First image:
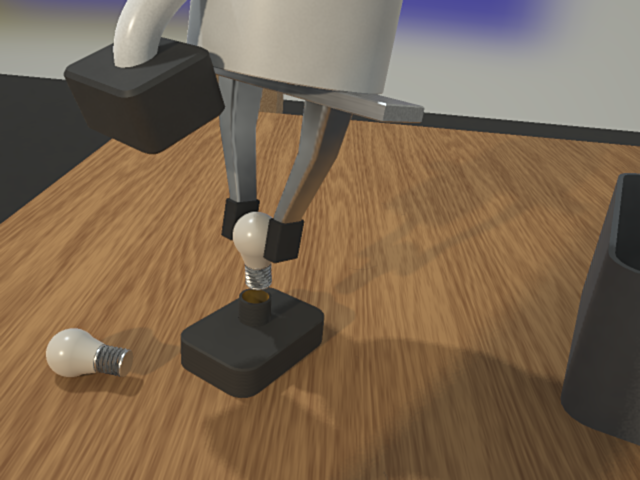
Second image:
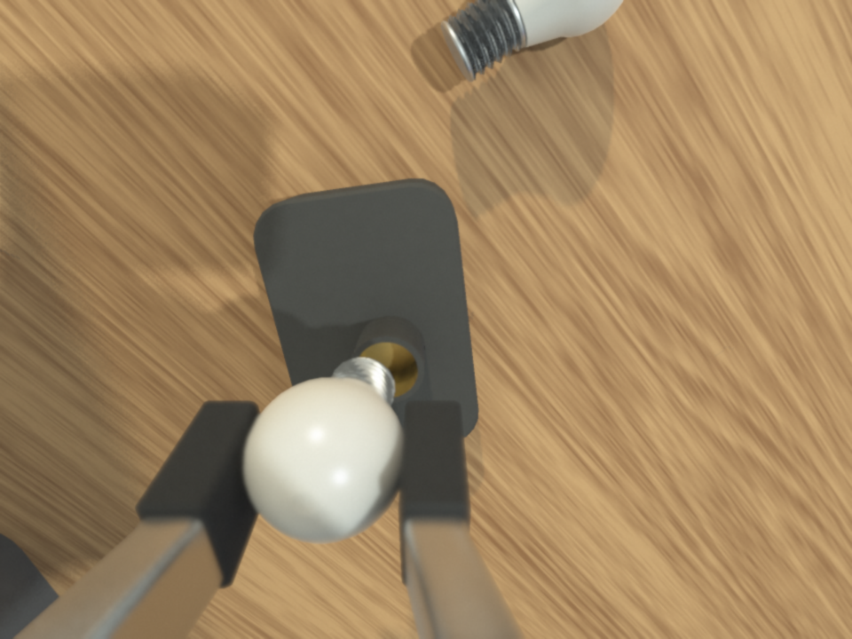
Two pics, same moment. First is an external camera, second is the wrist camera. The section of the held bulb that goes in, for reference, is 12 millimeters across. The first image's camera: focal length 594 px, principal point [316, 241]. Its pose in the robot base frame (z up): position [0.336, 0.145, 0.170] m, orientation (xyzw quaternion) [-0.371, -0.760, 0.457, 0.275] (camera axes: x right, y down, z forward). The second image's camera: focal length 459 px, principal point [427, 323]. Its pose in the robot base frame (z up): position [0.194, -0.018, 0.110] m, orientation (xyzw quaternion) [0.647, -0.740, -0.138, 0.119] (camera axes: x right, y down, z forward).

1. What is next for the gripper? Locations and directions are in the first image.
Swing the held bulb's back end 4 degrees right and 7 degrees to the far side, pivoting on its leading end. Shift the held bulb 1.3 mm left and 3.5 mm to the far side. Then push it straight in.
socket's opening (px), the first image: [255, 296]
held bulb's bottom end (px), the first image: [258, 282]
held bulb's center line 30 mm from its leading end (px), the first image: [256, 225]
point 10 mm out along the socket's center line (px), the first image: [256, 277]
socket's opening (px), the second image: [387, 370]
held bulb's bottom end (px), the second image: [363, 387]
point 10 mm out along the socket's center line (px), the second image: [382, 395]
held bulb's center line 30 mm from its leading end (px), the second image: [317, 478]
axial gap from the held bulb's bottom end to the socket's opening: 9.3 mm
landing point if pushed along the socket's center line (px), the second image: [369, 364]
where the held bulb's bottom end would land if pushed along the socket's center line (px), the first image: [258, 300]
